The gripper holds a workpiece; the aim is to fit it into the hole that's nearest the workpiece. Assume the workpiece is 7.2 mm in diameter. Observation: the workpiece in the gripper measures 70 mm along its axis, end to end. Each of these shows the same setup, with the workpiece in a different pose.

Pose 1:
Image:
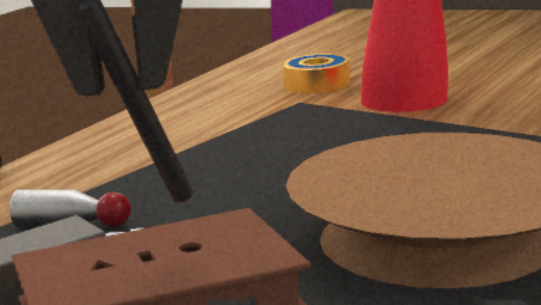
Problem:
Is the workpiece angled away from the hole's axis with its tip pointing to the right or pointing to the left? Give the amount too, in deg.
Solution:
Right, 19 degrees
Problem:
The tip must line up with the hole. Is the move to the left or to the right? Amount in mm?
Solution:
Right, 0.8 mm
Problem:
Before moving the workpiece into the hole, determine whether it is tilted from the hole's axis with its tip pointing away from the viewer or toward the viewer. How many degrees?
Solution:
Away, 12 degrees
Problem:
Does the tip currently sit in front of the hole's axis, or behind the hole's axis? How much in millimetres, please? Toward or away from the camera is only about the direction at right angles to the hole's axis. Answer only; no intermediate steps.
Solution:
In front, 1.5 mm
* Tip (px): (184, 197)
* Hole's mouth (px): (190, 247)

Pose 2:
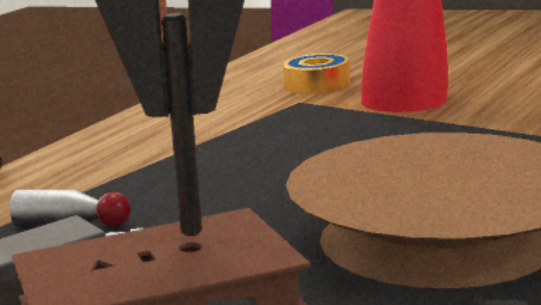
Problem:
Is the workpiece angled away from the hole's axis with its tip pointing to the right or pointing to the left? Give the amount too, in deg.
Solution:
0 degrees
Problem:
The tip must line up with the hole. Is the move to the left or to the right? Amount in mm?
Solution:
Left, 0.7 mm
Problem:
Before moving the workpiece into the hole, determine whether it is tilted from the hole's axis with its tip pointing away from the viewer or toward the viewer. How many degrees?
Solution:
0 degrees
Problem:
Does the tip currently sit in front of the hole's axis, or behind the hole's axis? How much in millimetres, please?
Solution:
Behind, 4.7 mm
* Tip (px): (191, 233)
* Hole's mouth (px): (190, 247)

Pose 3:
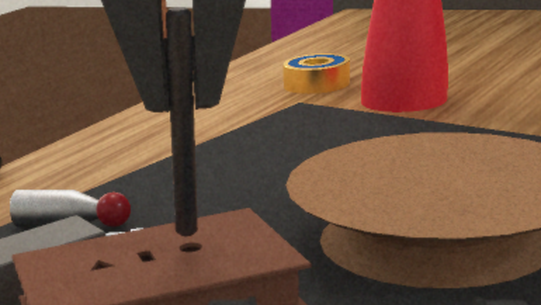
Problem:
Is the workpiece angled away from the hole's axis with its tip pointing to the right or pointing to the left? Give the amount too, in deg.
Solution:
Left, 2 degrees
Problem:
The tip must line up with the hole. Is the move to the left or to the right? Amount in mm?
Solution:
Right, 0.9 mm
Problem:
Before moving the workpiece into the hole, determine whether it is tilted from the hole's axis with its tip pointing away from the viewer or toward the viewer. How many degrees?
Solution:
Away, 2 degrees
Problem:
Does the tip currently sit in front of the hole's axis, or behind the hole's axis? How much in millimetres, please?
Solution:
In front, 2.3 mm
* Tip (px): (186, 233)
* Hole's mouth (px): (190, 247)
